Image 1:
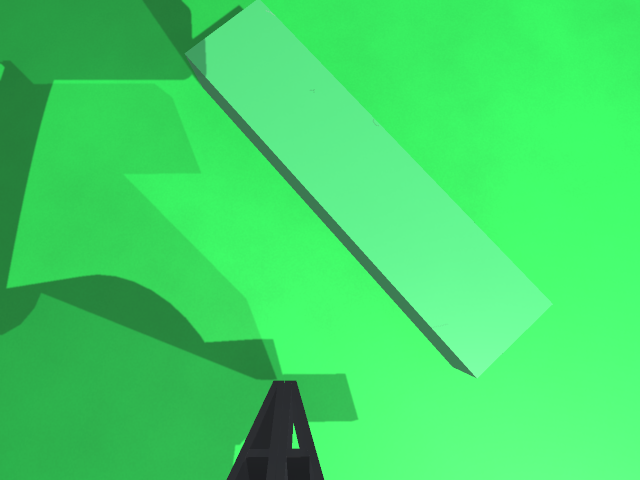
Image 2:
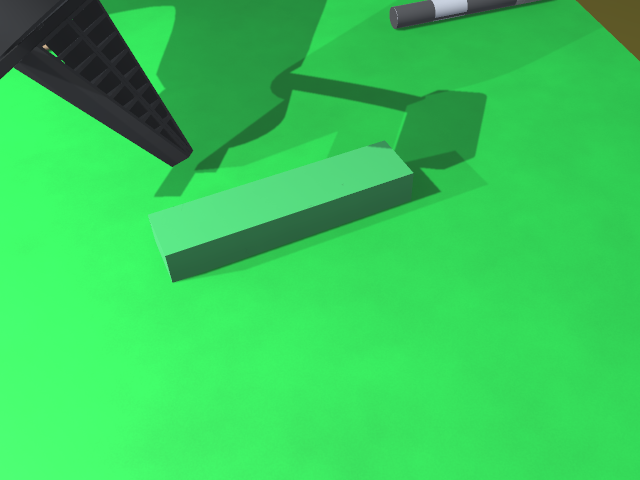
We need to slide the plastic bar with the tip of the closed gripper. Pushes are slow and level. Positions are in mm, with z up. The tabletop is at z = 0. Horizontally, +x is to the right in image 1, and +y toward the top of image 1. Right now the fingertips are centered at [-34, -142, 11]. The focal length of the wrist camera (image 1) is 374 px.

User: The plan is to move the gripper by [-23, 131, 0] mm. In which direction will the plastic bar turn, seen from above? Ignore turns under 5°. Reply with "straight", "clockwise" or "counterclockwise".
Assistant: clockwise

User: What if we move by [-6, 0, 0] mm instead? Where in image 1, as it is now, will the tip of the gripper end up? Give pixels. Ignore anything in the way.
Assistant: [266, 398]
